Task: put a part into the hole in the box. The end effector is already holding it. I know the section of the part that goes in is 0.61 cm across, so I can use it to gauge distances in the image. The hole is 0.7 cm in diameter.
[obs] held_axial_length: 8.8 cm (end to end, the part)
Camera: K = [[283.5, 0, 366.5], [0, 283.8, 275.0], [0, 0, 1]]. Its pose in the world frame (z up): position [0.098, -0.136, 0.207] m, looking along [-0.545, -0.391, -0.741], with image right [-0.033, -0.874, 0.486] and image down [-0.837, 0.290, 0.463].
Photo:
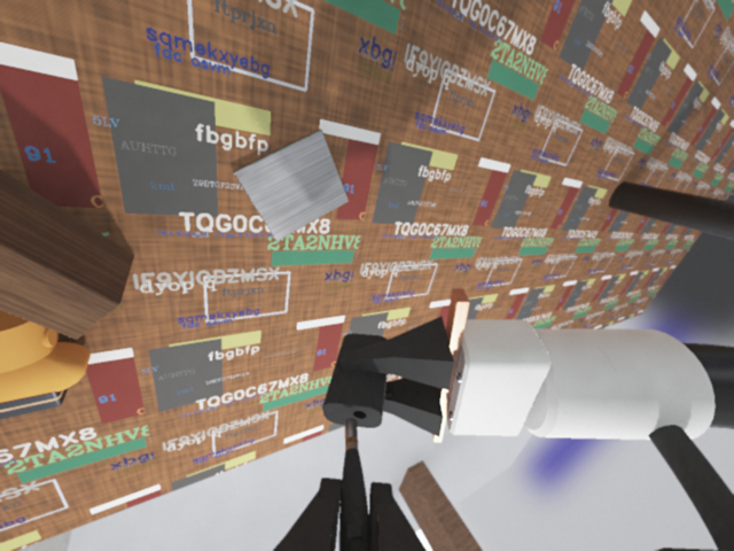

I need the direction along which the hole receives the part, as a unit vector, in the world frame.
[0.00, -0.61, -0.79]
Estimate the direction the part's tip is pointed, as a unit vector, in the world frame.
[-0.14, -0.40, -0.90]
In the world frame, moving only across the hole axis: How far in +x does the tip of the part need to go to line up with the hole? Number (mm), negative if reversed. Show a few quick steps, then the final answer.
Move right ≈ 3.7 mm, along [-0.16, -0.78, 0.61]
Move away from the camera ≈ 0.8 mm, along [-0.99, 0.13, -0.10]
x: 3.7 × -0.16 + 0.8 × -0.99 = -1.4 mm
So: -1.4
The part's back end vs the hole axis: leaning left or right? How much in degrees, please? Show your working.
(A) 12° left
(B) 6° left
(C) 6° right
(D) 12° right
Tip at (350, 422)
30 mm back along its center line: (353, 488)
If it were straight, that would be at (336, 493)
The difference has a component of 15.9 px right
At about 2.48 px/mm, that's 15.9 / 2.48 = 6.4 mm
Its back end leans asin(6.4 / 30) = 12° that way, so its tip points left
So: D
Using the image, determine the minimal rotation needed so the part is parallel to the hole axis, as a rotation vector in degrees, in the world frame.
[-14, -7, 5]
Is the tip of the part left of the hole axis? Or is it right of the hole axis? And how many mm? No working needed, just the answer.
3.7 mm left
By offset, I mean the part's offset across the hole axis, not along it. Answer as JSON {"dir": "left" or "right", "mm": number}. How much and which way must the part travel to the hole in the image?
{"dir": "right", "mm": 3.7}
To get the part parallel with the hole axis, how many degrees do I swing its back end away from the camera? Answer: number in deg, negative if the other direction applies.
11
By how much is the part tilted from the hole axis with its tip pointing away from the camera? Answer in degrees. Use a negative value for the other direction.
11
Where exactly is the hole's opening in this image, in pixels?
(359, 414)
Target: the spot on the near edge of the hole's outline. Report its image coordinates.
(360, 411)
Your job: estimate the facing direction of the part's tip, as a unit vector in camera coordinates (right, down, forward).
[-0.08, -0.41, 0.91]
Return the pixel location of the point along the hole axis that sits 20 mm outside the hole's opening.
(352, 456)
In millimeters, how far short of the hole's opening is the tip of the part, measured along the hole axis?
5.1 mm
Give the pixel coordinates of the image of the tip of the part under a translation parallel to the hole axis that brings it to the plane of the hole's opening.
(352, 412)
